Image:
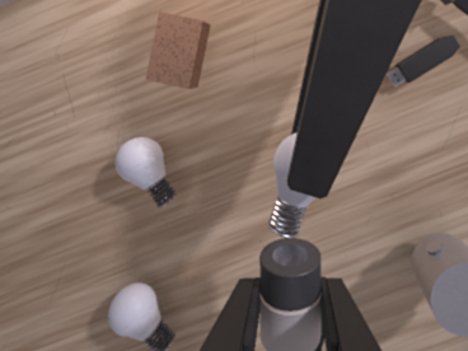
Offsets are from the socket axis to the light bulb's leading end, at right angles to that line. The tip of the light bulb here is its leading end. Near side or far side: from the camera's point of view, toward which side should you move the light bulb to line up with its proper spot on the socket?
Far side
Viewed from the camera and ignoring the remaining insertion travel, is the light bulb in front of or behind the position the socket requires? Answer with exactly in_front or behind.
in_front
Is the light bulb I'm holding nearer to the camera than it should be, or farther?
It's nearer than it should be.
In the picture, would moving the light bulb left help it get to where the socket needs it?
No
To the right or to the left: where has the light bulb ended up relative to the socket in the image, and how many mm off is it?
To the left, 2.8 mm
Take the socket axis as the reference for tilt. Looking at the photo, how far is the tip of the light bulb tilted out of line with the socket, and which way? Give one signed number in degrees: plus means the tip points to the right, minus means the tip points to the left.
-17.6°
